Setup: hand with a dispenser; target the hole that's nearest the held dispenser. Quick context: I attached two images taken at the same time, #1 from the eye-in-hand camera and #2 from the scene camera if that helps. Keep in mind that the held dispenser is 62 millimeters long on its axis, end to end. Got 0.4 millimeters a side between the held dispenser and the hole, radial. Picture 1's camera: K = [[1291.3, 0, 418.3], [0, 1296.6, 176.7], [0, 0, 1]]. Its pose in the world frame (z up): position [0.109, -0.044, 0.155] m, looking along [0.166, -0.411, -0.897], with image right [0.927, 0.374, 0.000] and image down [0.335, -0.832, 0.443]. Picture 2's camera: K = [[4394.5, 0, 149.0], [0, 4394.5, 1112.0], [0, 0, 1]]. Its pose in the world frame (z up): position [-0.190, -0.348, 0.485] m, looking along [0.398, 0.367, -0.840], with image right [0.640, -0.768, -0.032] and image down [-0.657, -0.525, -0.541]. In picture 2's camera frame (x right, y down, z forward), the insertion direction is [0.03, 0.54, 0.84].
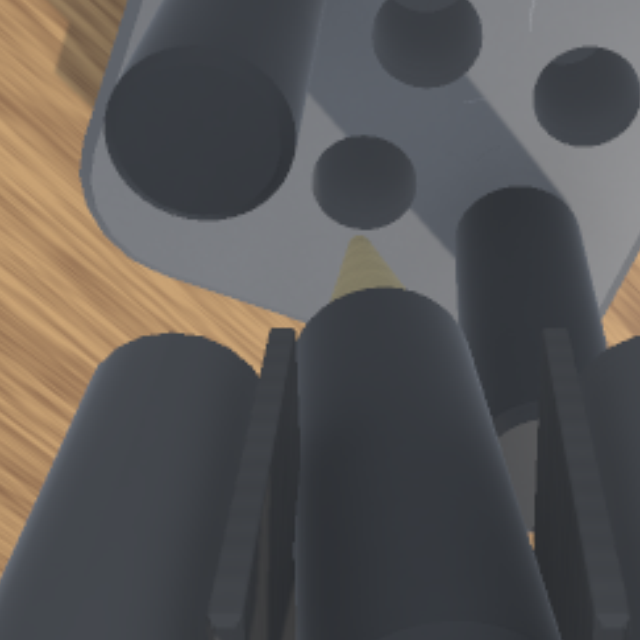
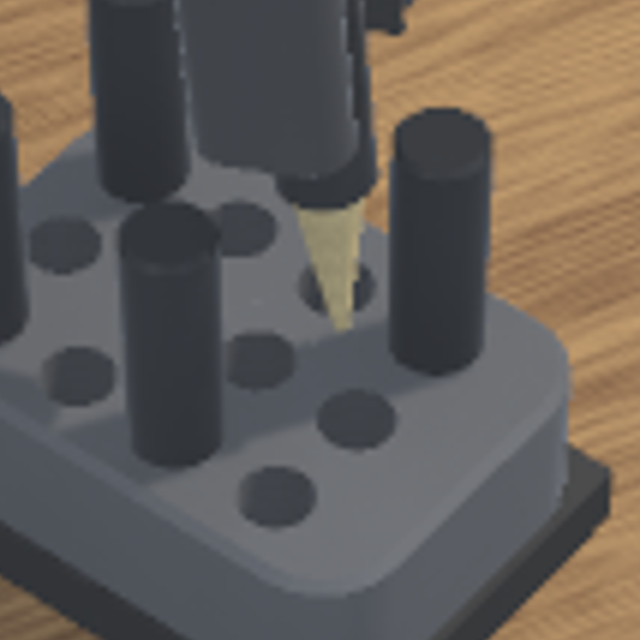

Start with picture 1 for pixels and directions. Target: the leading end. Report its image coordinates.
(359,245)
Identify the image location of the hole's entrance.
(364,183)
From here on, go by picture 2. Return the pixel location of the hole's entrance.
(356,419)
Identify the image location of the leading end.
(341,326)
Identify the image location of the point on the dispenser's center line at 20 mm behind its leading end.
(329,204)
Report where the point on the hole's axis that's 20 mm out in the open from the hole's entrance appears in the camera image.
(358,317)
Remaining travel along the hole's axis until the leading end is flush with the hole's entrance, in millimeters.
17 mm
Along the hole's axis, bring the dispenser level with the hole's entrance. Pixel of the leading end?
(340,414)
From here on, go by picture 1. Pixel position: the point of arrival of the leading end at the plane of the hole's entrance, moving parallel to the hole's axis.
(366,163)
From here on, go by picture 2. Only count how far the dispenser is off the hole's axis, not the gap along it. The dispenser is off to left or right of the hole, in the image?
Left
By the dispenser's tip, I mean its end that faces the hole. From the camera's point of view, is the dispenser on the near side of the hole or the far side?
The far side.
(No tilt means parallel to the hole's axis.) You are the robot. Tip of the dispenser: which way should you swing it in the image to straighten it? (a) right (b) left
b
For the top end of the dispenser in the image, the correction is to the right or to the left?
right
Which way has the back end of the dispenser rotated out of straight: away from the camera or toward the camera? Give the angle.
Away from the camera, 8°
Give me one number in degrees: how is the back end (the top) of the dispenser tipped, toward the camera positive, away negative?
-8°
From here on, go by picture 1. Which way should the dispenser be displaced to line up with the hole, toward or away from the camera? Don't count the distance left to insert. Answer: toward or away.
away
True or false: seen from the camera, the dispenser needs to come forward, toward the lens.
False
